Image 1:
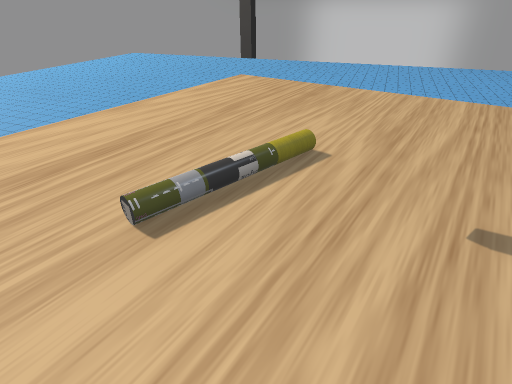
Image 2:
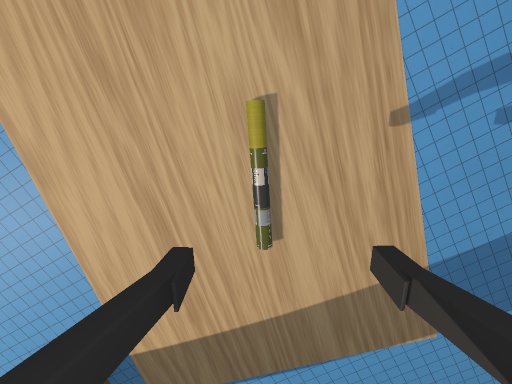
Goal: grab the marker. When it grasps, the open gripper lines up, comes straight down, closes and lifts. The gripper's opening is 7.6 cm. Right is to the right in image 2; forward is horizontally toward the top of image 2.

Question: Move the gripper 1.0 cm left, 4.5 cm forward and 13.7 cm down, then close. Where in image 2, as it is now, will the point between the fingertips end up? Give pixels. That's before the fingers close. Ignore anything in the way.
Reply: (258, 133)

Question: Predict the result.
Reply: It's held firmly, and lifts cleanly.
